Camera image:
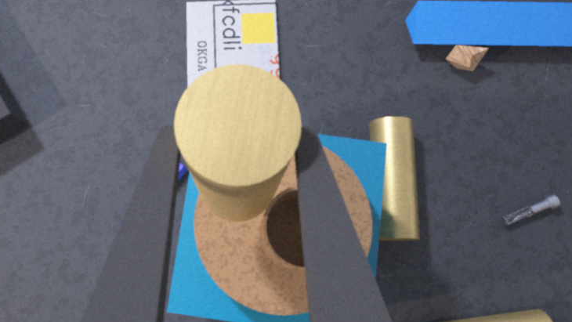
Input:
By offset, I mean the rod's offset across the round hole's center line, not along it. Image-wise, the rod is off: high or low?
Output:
High
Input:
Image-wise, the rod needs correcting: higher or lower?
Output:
Lower
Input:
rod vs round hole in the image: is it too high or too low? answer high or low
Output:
high
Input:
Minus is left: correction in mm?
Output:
23 mm
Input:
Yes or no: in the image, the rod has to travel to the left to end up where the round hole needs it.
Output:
No
